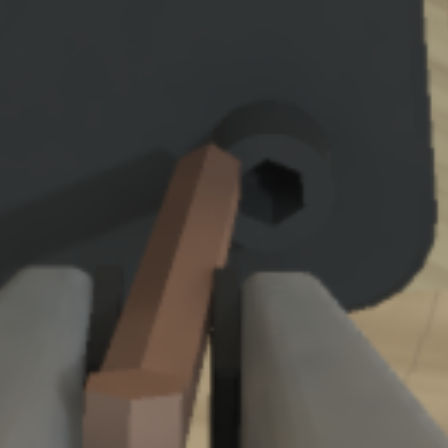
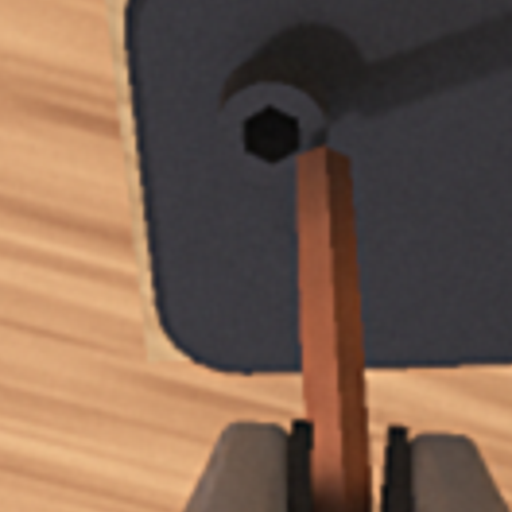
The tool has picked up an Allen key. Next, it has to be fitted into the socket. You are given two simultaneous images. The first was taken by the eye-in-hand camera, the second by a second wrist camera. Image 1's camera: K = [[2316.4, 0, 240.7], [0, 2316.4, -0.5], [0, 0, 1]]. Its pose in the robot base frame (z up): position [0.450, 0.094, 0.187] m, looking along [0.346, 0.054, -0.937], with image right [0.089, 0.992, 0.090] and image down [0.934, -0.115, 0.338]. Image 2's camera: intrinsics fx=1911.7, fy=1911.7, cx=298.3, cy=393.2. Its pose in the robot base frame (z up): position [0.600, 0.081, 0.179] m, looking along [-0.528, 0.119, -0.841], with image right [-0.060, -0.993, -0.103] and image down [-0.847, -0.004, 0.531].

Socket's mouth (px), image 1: (270, 192)
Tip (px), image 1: (209, 177)
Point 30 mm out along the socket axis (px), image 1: (281, 381)
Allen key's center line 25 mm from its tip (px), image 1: (188, 248)
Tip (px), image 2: (322, 166)
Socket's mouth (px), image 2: (271, 135)
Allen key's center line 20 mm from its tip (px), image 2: (330, 316)
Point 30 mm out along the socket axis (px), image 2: (256, 294)
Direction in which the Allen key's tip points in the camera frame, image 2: [-0.02, -0.71, 0.70]
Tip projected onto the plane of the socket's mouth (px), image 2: (323, 159)
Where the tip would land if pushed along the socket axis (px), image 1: (209, 168)
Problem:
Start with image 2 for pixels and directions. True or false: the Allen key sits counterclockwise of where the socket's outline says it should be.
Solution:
False.
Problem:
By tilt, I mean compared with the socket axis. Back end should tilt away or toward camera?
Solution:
toward
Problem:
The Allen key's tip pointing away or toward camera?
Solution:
toward
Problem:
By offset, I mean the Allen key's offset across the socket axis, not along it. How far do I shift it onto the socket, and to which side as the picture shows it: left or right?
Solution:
5 mm to the left
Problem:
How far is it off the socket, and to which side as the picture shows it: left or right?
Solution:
5 mm to the right
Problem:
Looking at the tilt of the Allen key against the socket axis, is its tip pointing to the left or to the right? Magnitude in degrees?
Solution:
4 degrees left
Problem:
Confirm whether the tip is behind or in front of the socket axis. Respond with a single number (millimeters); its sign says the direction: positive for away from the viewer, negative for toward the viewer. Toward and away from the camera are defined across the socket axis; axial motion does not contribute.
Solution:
2
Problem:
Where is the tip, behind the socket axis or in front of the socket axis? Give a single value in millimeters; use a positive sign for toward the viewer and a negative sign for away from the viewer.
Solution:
-2
